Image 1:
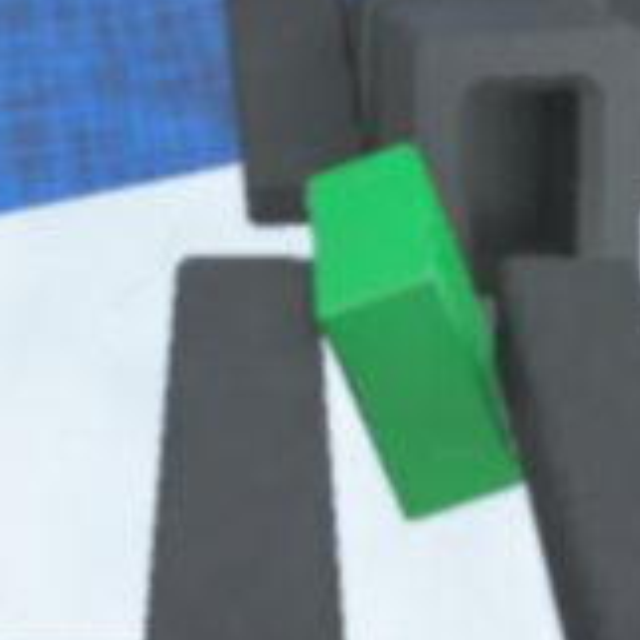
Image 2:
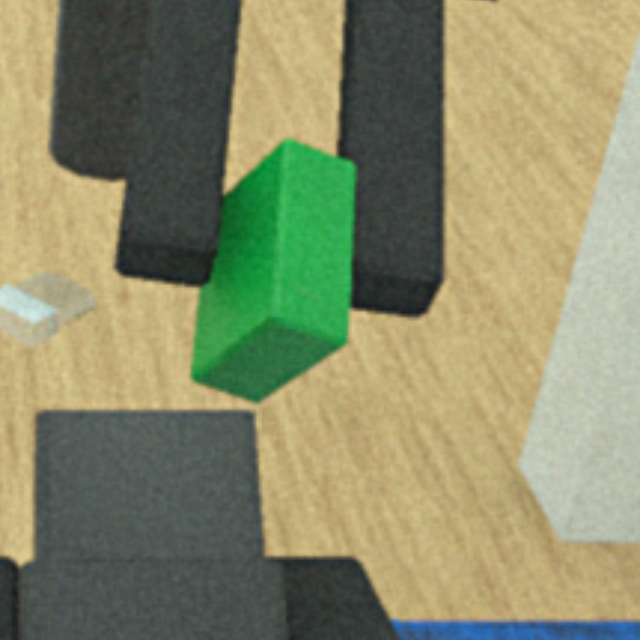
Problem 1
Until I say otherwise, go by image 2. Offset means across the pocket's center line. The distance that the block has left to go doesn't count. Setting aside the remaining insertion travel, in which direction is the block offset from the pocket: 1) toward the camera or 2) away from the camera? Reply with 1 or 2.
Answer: 2

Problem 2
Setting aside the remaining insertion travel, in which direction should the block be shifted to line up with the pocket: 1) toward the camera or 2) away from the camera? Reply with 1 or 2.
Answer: 1

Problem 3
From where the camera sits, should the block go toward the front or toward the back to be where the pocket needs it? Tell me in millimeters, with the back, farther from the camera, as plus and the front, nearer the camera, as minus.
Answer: -3.0 mm

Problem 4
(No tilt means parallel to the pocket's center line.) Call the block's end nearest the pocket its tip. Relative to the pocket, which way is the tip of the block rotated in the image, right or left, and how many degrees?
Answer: Left, 8 degrees

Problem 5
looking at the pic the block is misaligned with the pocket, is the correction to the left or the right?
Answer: to the left

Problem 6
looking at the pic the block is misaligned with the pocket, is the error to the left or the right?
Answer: to the right

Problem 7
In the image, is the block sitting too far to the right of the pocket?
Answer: Yes

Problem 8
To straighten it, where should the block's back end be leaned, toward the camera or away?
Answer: It should be leaned toward the camera.

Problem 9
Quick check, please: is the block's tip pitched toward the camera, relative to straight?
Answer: Yes
